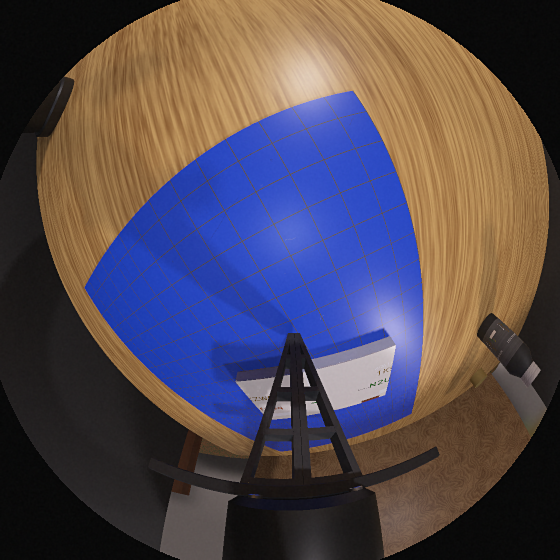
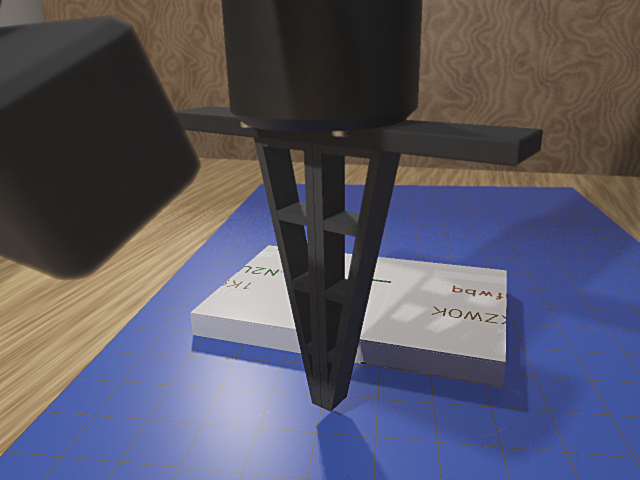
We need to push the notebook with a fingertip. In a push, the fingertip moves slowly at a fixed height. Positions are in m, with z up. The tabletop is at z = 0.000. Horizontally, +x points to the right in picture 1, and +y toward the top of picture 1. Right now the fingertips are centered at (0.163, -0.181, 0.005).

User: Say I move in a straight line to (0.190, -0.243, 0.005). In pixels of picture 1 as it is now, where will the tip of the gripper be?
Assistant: (318, 383)

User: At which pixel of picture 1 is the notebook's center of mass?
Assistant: (321, 390)

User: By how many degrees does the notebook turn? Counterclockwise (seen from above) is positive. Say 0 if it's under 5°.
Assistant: 0

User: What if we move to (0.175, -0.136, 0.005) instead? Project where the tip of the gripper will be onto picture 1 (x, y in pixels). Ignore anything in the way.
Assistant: (316, 282)

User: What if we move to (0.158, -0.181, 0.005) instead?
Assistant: (286, 338)

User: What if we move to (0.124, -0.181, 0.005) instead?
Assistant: (241, 337)

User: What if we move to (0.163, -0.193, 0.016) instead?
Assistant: (293, 360)
